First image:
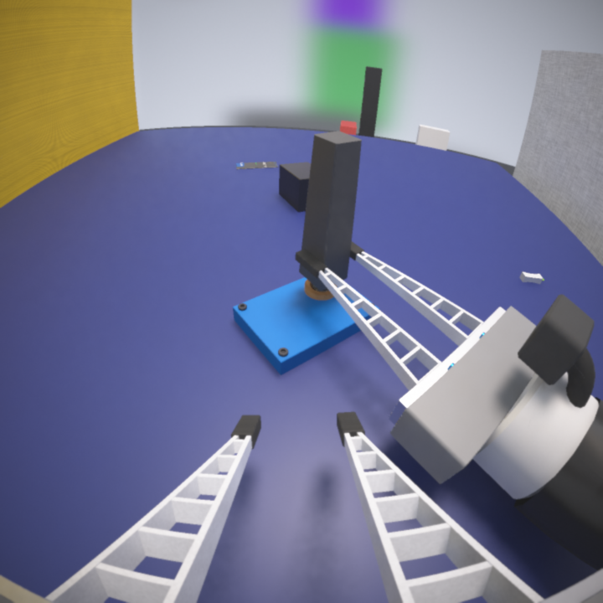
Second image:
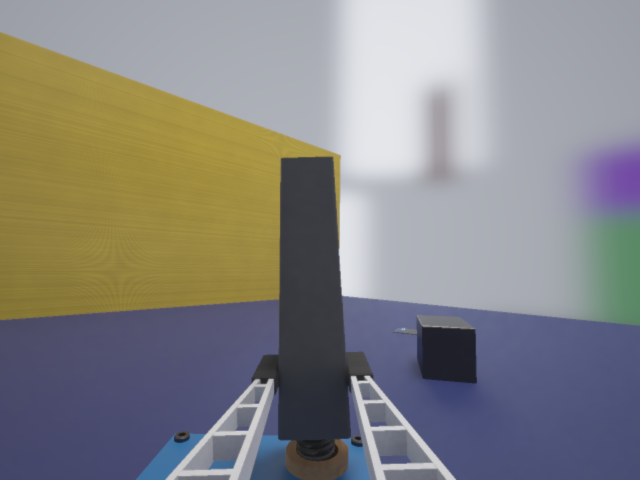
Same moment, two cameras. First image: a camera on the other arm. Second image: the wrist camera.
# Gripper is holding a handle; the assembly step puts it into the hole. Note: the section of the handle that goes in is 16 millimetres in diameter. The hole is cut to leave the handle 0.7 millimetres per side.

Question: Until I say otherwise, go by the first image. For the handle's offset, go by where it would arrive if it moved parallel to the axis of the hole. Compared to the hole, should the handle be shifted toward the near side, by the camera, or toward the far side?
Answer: Toward the far side, 1.6 mm.
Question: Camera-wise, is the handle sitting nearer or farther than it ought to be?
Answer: nearer
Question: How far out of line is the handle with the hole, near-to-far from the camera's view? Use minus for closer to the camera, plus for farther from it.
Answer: -1.6 mm
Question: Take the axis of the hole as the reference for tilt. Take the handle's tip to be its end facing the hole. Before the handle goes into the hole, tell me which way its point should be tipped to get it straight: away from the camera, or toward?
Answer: Toward
